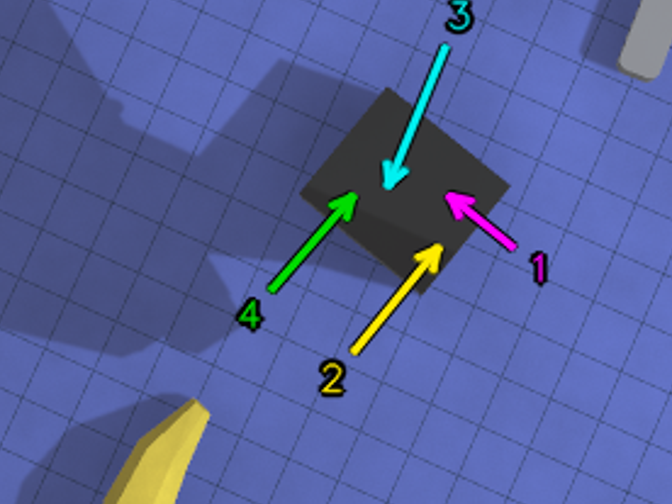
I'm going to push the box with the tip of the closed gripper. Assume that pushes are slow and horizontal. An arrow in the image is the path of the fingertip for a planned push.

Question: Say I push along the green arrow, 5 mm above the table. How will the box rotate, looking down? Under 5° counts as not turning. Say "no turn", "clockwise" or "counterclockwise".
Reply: clockwise
